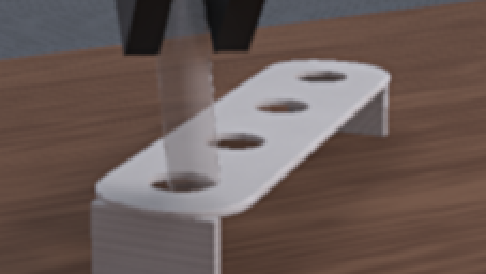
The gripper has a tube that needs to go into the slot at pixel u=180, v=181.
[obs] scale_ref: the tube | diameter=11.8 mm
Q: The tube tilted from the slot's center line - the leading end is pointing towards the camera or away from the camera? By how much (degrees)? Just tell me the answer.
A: Towards, 8.1°
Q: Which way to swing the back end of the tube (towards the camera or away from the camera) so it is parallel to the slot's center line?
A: Towards
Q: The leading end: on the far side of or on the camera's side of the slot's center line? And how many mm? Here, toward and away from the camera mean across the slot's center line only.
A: Camera's side, 17.0 mm
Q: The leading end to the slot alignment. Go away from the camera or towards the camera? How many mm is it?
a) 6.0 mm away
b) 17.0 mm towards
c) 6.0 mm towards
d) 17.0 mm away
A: d
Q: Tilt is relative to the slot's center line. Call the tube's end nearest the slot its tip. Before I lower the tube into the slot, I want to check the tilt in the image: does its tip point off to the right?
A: Yes
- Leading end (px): x=194, y=185
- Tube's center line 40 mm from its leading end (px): x=178, y=7
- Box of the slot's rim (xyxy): [147, 171, 214, 192]
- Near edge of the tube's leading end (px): x=194, y=189
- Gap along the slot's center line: 4.6 mm
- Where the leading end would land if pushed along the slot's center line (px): x=194, y=205
